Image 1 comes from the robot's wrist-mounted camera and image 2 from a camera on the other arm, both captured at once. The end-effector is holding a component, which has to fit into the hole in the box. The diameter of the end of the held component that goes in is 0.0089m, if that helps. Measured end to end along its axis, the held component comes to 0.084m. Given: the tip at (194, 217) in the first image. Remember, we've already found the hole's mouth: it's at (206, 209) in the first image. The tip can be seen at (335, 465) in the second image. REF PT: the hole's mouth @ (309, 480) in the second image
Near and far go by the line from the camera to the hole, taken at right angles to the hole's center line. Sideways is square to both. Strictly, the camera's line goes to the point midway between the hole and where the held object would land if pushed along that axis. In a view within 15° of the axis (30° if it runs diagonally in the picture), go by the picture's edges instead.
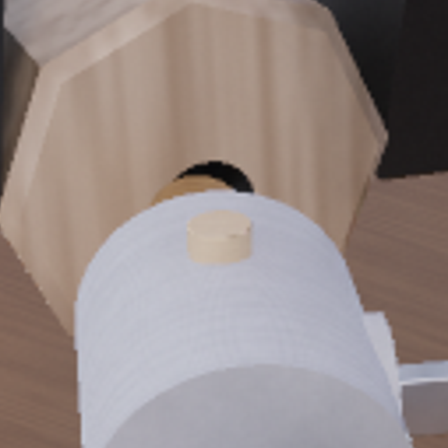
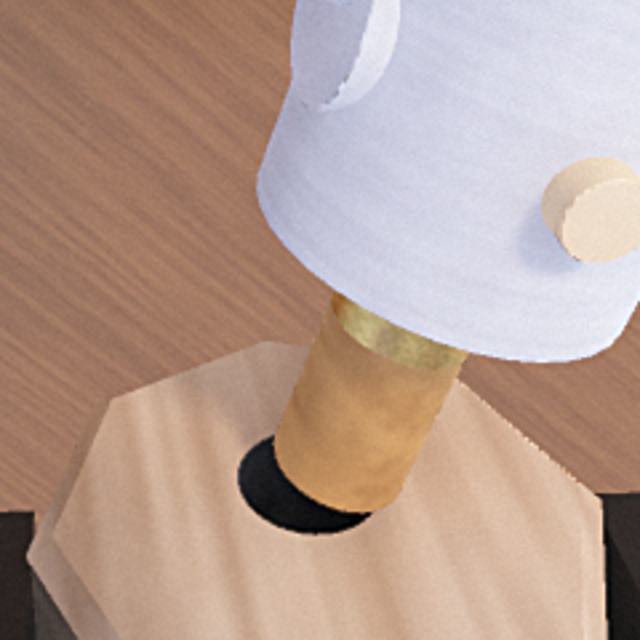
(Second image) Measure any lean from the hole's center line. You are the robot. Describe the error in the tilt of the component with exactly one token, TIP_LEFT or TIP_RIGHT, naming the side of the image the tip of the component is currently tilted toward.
TIP_LEFT

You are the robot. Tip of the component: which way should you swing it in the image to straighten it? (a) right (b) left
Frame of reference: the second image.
a

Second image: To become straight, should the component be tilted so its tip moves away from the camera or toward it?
It should be tilted so its tip moves away from the camera.

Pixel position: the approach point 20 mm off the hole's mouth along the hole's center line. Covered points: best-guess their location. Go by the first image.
(294, 304)

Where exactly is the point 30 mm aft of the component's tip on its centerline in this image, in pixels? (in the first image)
(230, 390)

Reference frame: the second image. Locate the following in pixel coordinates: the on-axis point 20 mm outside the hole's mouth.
(330, 231)

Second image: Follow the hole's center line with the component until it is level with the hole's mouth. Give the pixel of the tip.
(334, 479)

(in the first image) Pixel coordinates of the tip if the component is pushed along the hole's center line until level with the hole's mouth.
(189, 212)
